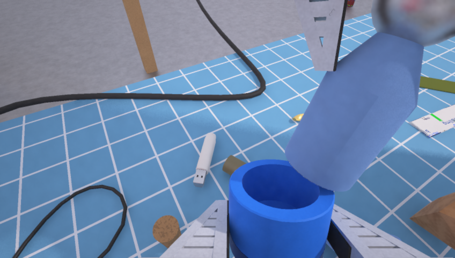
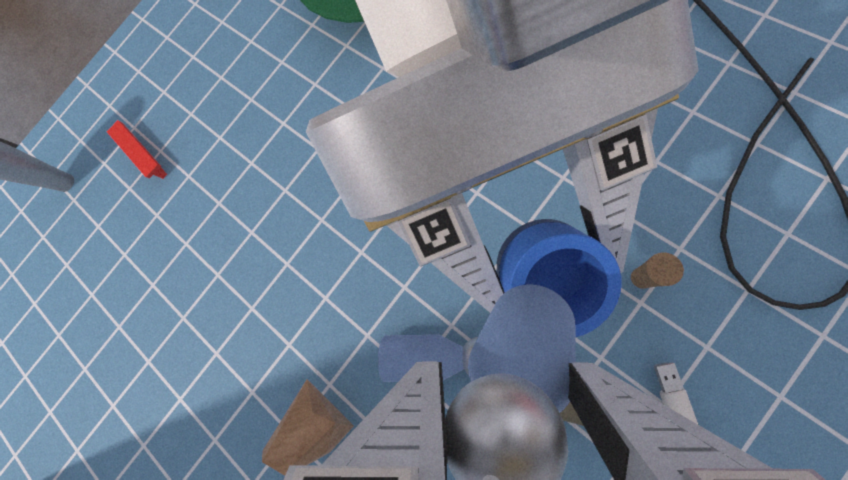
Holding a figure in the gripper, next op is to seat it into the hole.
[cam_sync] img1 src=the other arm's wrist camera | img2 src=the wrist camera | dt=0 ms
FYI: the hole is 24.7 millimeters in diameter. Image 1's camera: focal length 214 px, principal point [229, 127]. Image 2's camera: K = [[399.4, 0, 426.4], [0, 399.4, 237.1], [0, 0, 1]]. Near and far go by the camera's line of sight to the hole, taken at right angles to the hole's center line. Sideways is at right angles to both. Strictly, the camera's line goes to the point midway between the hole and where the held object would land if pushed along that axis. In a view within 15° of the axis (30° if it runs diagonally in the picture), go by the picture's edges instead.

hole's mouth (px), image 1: [279, 183]
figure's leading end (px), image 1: [316, 165]
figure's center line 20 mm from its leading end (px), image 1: [350, 114]
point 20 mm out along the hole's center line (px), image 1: [284, 125]
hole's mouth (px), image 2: [565, 288]
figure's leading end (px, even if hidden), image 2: [532, 322]
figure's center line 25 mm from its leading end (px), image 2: [521, 364]
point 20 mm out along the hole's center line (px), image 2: [593, 317]
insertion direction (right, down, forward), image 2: [0.00, -0.23, 0.97]
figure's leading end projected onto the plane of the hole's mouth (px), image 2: [528, 316]
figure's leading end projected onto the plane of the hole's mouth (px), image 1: [315, 176]
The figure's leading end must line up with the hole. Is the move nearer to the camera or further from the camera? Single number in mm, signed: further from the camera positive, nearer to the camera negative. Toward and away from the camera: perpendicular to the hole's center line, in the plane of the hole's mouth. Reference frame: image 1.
-8
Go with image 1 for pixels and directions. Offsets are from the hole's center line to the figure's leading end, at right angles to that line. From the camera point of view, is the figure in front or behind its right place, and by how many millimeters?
Behind, 8 mm
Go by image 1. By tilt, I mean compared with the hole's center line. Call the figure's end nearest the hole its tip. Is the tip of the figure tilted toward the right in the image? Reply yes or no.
no
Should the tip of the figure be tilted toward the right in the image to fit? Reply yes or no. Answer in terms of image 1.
yes
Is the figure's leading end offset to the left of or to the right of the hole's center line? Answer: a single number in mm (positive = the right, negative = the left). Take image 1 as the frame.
+11
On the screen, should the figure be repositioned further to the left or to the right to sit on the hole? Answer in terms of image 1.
It should be repositioned further to the left.
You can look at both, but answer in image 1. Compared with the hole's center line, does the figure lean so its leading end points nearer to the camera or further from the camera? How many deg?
2° further
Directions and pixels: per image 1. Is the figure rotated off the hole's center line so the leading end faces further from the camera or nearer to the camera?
further
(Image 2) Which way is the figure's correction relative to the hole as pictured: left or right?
Right
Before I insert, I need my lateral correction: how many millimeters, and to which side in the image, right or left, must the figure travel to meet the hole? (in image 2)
10 mm, right
